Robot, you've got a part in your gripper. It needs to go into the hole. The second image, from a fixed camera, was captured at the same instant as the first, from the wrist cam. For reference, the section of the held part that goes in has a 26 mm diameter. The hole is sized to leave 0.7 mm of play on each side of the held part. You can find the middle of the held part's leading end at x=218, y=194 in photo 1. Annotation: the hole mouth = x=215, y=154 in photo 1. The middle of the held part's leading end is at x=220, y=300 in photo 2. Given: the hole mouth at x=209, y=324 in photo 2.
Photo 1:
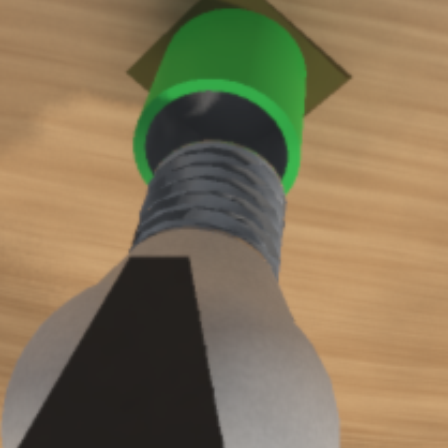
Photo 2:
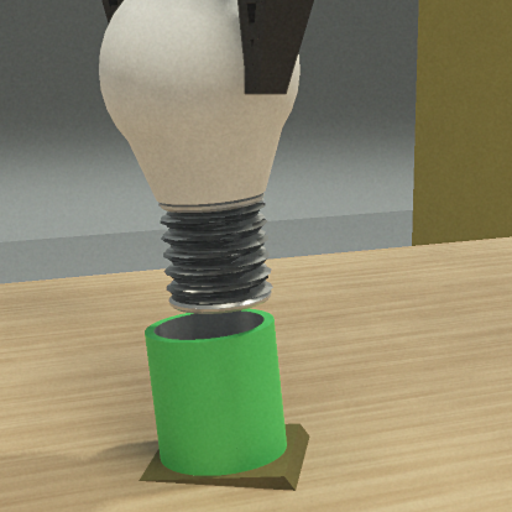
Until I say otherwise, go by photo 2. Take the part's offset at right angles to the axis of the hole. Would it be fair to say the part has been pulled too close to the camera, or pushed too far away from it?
pulled
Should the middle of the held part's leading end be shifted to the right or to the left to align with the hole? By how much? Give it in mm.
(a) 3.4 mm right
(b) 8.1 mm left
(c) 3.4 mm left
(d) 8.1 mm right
c
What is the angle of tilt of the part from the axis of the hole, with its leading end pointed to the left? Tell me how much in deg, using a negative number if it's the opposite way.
1
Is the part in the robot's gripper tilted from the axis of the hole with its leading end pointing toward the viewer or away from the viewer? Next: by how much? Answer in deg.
2° away
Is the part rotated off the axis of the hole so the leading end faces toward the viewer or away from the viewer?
Away
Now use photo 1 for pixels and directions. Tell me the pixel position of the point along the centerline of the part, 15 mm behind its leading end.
x=207, y=246
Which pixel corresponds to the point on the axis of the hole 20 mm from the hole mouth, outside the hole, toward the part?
x=201, y=217
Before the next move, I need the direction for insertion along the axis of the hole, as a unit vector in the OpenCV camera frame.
[0.08, -0.49, 0.87]
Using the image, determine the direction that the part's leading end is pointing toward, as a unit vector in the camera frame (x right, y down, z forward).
[0.08, -0.52, 0.85]
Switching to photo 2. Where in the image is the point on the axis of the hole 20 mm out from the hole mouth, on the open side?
x=200, y=245
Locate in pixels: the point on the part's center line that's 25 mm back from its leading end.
x=211, y=198
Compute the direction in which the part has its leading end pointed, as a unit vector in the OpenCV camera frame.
[0.09, 0.97, 0.23]
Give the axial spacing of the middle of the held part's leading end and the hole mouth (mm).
6.5
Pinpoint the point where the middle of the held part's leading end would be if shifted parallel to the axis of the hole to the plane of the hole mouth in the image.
x=223, y=326
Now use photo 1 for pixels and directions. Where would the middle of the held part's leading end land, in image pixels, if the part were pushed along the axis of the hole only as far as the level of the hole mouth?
x=222, y=174
